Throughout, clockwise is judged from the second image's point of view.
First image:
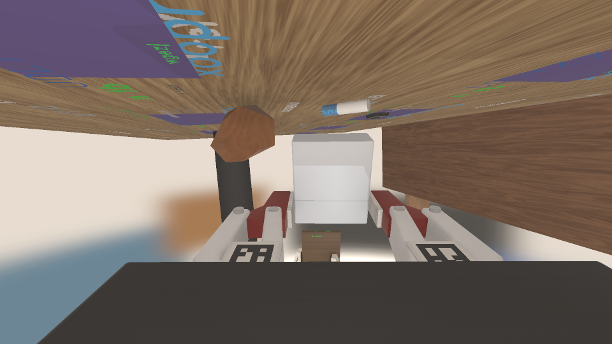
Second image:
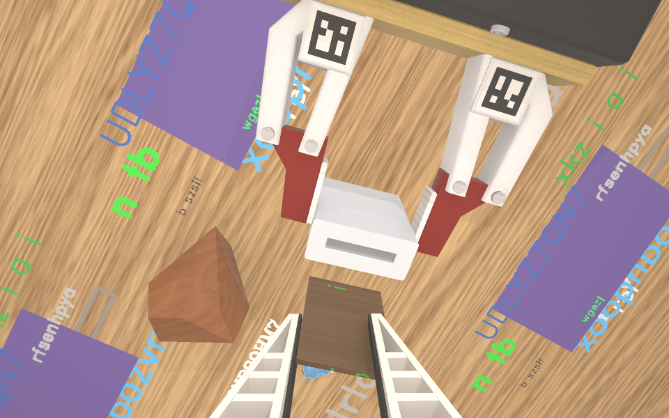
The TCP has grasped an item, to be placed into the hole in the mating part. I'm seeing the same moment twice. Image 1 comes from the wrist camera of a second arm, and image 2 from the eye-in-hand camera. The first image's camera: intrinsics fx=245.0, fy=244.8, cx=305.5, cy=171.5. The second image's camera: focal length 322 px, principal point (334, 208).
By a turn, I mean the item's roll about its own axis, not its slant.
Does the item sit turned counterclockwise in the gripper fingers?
No
